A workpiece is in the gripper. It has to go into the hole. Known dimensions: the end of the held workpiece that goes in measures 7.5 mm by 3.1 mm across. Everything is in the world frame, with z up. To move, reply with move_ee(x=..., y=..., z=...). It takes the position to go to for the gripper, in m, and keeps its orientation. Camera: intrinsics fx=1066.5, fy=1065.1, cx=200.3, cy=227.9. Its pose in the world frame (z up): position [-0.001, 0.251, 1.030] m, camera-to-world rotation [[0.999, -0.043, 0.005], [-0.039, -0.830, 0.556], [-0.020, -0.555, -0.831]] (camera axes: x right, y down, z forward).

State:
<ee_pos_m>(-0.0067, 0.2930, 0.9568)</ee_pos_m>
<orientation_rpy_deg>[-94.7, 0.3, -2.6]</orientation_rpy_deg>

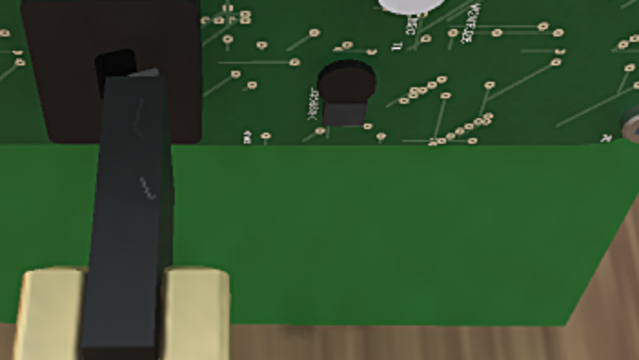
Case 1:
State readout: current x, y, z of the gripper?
(-0.0067, 0.2930, 0.9568)
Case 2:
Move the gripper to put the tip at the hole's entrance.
move_ee(x=-0.0093, y=0.2965, z=0.9556)
